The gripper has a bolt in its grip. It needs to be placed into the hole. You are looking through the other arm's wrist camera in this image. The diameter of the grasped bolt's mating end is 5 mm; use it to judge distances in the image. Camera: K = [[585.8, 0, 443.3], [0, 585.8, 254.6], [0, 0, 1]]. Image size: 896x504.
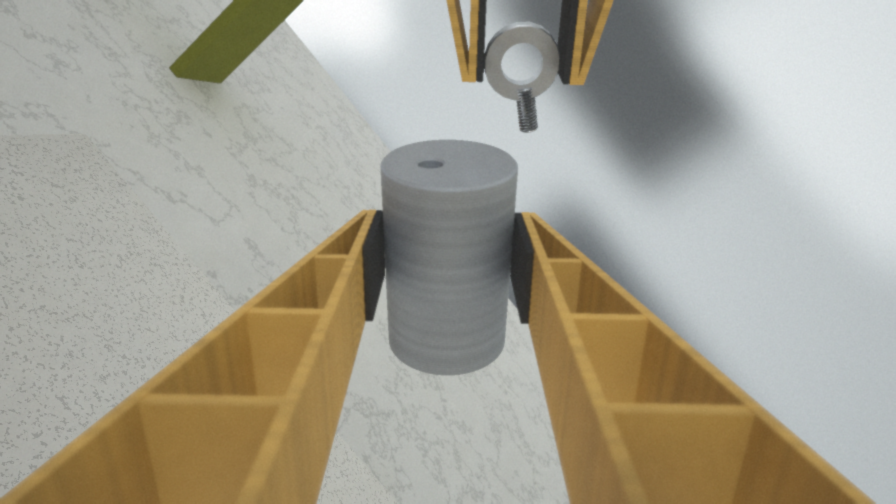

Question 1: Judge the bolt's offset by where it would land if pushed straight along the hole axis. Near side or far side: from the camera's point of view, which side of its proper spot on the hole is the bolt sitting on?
Far side
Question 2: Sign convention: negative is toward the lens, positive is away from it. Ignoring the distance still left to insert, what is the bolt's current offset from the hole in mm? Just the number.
23
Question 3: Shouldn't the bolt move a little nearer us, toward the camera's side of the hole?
Yes
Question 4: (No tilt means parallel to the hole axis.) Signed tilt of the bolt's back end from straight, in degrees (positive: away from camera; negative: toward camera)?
-6°
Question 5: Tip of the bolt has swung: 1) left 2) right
2
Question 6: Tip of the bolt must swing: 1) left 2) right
1
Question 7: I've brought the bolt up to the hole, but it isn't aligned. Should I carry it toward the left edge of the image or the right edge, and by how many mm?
The left edge, 24 mm
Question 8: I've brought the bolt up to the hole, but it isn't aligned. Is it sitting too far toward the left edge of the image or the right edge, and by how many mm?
The right edge, 24 mm
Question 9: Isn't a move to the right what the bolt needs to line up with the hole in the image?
No
